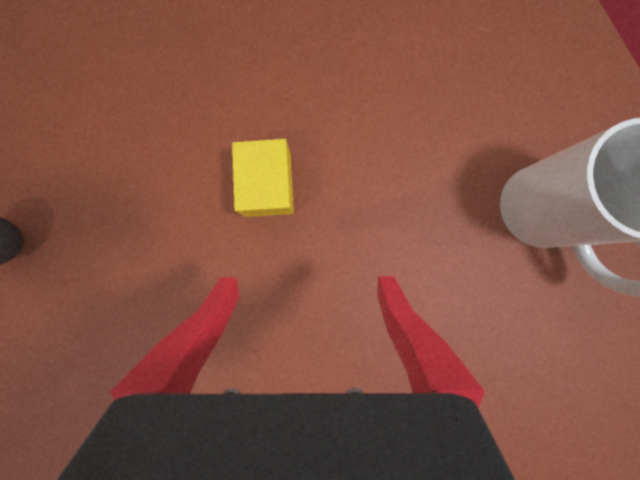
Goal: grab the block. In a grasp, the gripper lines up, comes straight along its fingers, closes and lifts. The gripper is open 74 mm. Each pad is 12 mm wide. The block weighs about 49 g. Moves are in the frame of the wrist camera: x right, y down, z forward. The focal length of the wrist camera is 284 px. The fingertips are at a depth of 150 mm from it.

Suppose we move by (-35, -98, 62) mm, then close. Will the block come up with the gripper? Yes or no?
Yes

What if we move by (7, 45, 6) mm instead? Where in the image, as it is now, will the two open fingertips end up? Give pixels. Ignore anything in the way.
(253, 367) and (387, 366)

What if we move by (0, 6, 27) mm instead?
(250, 288) and (368, 287)

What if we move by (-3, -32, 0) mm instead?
(232, 226) and (371, 224)

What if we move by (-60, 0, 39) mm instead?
(166, 277) and (276, 276)

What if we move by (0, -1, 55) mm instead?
(259, 272) and (362, 271)

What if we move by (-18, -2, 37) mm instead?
(226, 274) and (338, 273)

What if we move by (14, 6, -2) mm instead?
(263, 299) and (404, 298)

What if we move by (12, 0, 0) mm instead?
(260, 286) and (400, 285)
